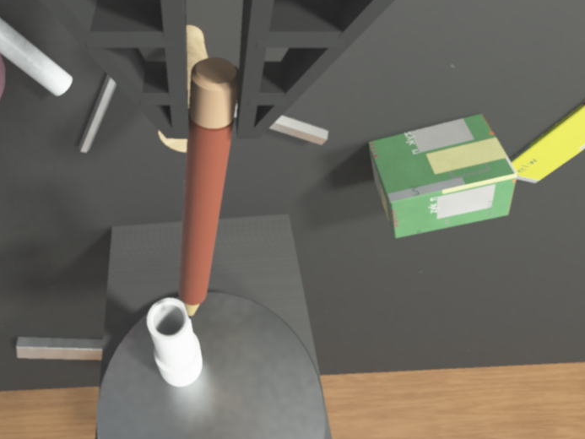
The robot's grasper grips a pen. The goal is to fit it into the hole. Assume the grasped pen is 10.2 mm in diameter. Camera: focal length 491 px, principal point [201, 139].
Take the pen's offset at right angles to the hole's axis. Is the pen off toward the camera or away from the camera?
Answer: toward the camera
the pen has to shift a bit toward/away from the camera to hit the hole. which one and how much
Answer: away, 5.4 mm
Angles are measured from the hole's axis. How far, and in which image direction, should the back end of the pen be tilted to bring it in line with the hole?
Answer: 6° to the left
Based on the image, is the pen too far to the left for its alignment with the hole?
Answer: No
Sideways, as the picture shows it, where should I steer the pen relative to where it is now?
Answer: Further left
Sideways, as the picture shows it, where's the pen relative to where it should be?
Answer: Too far right
